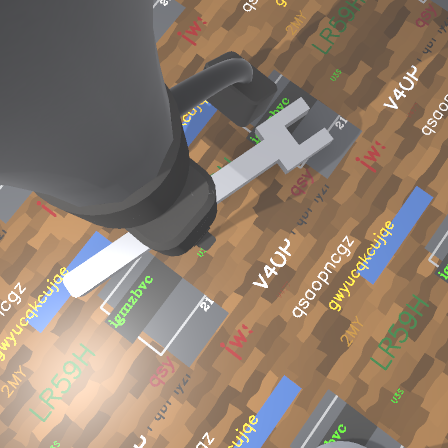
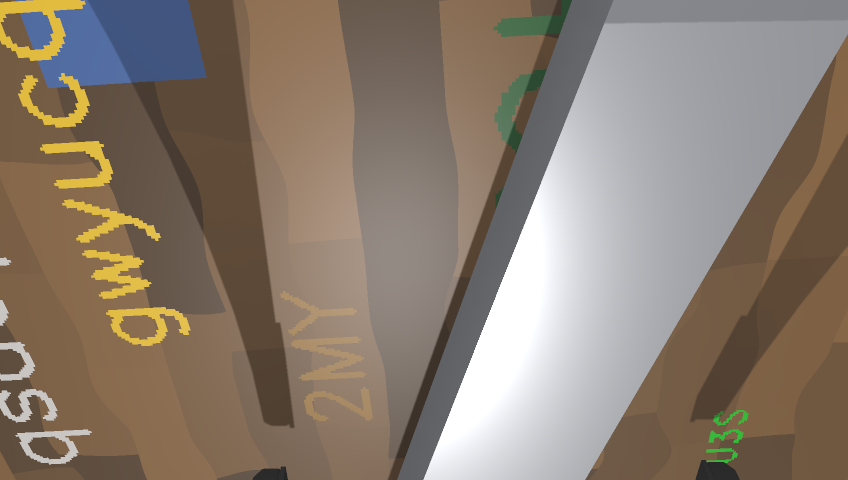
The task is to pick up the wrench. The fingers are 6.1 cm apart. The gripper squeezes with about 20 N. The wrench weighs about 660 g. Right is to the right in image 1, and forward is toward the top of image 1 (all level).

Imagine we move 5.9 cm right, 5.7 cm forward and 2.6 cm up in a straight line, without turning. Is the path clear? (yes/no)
yes
